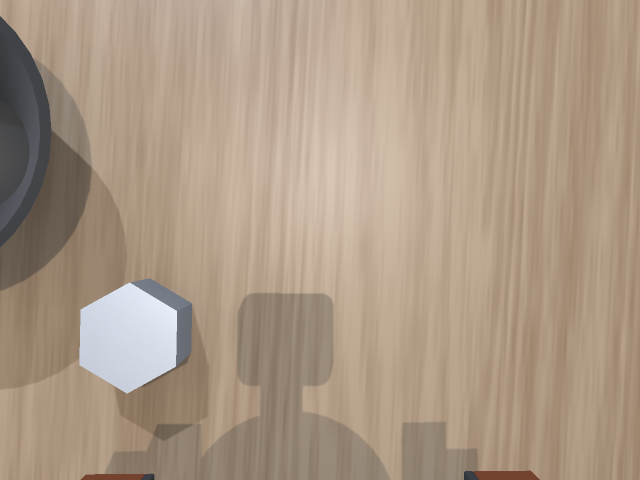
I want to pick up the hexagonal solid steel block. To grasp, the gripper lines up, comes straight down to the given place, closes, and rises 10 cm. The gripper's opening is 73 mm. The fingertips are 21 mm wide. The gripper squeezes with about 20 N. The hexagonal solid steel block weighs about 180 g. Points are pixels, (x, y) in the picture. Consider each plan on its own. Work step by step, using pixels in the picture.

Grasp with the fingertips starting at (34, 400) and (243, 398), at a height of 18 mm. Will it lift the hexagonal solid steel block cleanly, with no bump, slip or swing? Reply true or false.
Way in: clear.
The fingers overlap it by 7 mm from their tips.
They only catch its edge, so the first finger pushes it aside.
Answer: false

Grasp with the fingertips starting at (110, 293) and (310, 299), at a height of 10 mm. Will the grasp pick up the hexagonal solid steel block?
Way in: a finger hits the hexagonal solid steel block at (94, 301).
Answer: No.
